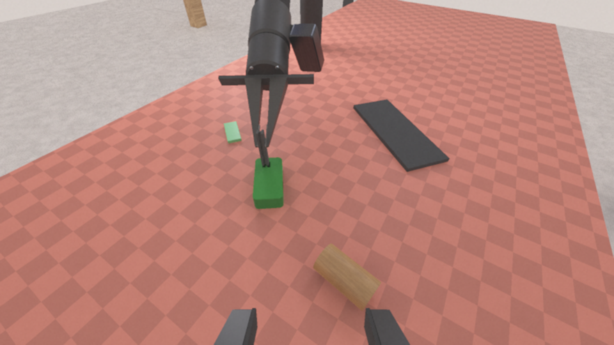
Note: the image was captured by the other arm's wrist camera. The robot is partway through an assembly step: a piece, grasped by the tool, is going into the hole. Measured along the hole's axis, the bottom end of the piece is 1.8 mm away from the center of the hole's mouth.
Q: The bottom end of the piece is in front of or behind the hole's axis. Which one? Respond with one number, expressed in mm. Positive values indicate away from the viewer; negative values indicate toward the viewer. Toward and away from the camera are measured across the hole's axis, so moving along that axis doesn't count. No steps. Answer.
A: 0
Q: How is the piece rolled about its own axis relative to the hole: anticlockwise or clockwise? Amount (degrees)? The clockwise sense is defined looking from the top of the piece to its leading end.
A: Unclear from this view: somewhere between 30° clockwise and 22° anticlockwise. A closer look or another angle would help.
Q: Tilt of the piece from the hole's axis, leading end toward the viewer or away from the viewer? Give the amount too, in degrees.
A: 3° toward
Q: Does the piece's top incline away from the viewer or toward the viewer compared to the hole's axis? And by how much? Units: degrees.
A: 3° away
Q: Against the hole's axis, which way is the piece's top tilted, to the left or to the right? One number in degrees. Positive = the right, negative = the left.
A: -2
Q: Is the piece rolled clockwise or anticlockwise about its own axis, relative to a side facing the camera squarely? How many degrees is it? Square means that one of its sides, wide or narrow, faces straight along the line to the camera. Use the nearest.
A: Unclear from this view: probably between 55° clockwise and 3° clockwise. I'd look again from closer, or from another side.
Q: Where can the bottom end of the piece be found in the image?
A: (265, 163)
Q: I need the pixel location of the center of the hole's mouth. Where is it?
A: (266, 164)
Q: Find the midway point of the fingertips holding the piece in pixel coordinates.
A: (261, 146)
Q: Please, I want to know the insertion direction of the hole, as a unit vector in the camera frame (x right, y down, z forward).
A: [-0.02, 0.68, 0.73]
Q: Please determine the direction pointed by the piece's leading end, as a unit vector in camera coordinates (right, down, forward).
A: [0.02, 0.71, 0.70]
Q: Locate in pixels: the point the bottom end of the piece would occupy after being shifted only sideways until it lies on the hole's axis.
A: (266, 163)
